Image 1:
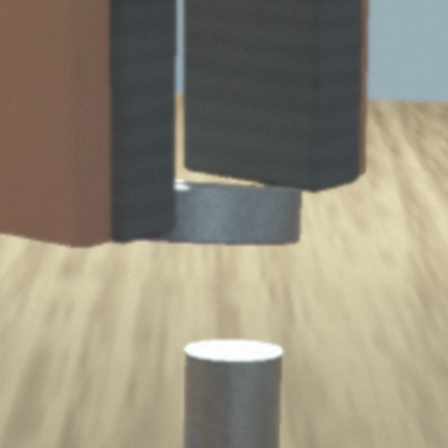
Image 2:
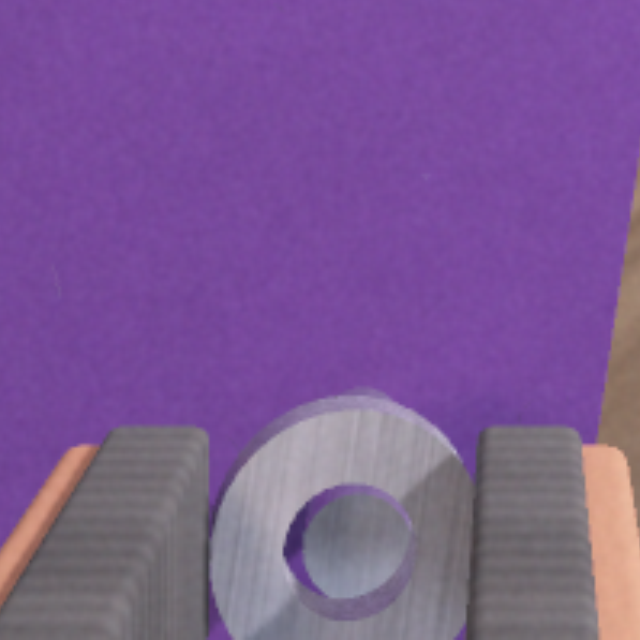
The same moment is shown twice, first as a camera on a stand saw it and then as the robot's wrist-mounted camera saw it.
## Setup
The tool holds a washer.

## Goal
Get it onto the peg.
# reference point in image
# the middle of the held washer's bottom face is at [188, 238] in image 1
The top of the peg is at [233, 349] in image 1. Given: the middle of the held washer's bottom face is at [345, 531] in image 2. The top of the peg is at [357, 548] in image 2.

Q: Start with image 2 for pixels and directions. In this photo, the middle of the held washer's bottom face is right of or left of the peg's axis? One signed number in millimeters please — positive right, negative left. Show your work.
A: Leading end at [345, 531], peg at [357, 548]
Gap along the axis ≈ 9.8 mm
Pushed straight on, it lands at [347, 488]
Its miss has a component of 12.3 px left
Scale that way ≈ 12.48 px/mm
Offset = 12.3 / 12.48 = 1.0 mm
Answer: -1.0

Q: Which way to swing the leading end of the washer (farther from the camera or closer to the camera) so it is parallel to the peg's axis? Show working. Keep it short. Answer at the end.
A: If it were straight, the washer would be seen about 19° from end-on
It's seen about 17° from end-on
Its back end leans 19 - 17 = 2° closer to the camera, so its leading end points farther from the camera
Answer: closer

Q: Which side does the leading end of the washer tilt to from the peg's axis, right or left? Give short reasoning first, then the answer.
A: Leading end at [345, 531]
10 mm back along its center line: [355, 575]
If it were straight, that would be at [342, 582]
The difference has a component of 12.4 px right
At about 14.3 px/mm, that's 12.4 / 14.3 = 0.9 mm
Its back end leans asin(0.9 / 10) = 5° that way, so its leading end points left
Answer: left

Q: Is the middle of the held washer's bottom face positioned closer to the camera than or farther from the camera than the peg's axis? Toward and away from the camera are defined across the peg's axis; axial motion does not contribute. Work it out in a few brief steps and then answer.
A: Image 2: leading end at [345, 531], peg at [357, 548]
Image 1: leading end at [188, 238], peg at [233, 349]
Let g be the gap along the axis, d the offset away from image 2's camera, and s the offset to the right in image 2
s ≈ -1.0 mm
In image 2 it looks -1.2 mm out along the axis: 0.34 g + 0.94 d + 0.01 s = -1.2
In image 1 it looks 10.0 mm out along the axis: 0.98 g - 0.12 d + 0.14 s = 10.0
Solving: g = 9.8 mm, d = -4.8 mm
Answer: closer
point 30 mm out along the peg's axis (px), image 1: [241, 16]
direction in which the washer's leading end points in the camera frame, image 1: [-0.05, 1.00, 0.08]
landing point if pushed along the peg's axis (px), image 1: [186, 344]
